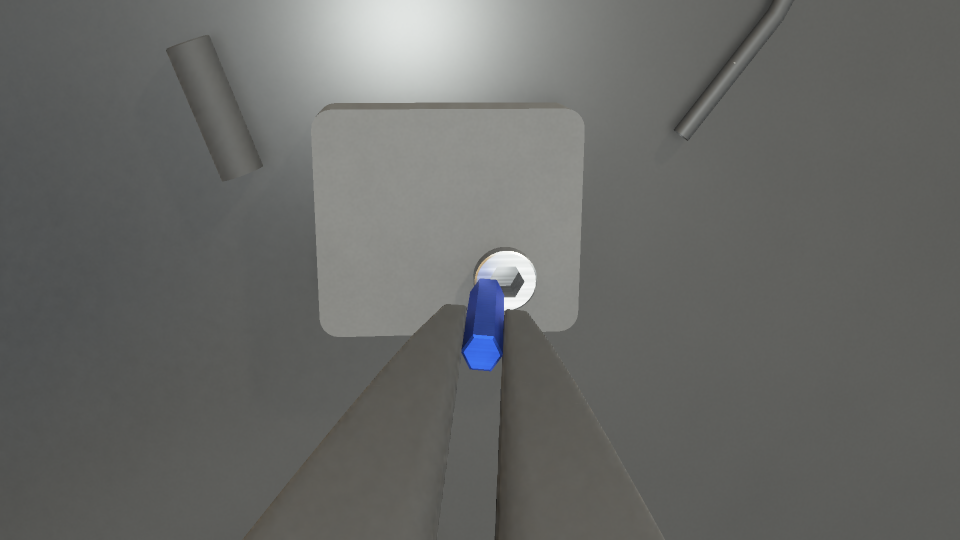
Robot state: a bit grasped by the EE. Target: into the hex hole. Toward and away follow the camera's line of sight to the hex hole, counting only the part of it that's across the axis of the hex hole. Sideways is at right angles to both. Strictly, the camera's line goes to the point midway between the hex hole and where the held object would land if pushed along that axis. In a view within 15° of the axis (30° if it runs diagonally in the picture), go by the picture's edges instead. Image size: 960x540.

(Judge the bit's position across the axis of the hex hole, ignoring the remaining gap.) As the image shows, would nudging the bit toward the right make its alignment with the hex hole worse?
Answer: No
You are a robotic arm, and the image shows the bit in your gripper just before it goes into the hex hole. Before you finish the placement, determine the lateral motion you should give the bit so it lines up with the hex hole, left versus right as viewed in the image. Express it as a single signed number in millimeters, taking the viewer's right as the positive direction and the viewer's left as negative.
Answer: +4.6 mm
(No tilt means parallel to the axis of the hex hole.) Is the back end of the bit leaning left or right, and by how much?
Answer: Left, 5.8°
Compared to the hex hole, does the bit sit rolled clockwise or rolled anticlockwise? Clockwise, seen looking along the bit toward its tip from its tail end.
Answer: clockwise
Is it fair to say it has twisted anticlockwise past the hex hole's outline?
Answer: No
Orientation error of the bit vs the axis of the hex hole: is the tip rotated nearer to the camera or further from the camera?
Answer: further
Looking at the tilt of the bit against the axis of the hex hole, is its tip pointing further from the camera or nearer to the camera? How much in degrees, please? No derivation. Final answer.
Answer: further, 4.4 degrees
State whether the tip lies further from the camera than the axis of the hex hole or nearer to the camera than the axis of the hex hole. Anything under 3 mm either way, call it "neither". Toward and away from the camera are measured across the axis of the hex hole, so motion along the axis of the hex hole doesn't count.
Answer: neither
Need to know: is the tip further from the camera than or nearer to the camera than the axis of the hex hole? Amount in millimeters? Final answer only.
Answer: further, 0.6 mm
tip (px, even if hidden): (487, 292)
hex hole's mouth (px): (506, 282)
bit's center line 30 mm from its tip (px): (483, 336)
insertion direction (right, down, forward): [-0.09, -0.27, 0.96]
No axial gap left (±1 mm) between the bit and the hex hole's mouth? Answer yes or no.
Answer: yes
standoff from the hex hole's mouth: 0.5 mm
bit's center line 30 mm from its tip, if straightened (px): (503, 341)
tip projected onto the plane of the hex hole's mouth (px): (486, 292)
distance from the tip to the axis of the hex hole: 4.6 mm
